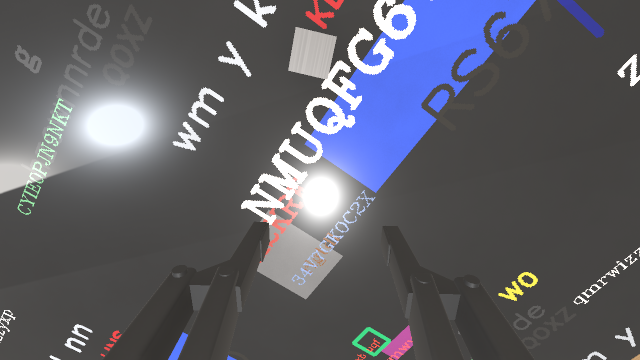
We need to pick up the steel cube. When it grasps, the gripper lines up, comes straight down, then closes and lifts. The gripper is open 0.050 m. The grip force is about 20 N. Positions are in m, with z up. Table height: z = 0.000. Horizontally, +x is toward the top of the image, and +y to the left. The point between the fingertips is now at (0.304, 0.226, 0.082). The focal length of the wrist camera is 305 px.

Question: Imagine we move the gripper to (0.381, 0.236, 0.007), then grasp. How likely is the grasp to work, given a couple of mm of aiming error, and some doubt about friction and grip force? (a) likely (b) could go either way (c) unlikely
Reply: a

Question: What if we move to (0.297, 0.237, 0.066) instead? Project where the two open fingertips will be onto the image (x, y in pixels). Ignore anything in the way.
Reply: (254, 228) and (353, 231)

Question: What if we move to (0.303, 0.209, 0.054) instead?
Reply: (310, 208) and (404, 211)

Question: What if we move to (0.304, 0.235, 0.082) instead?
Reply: (250, 231) and (362, 235)
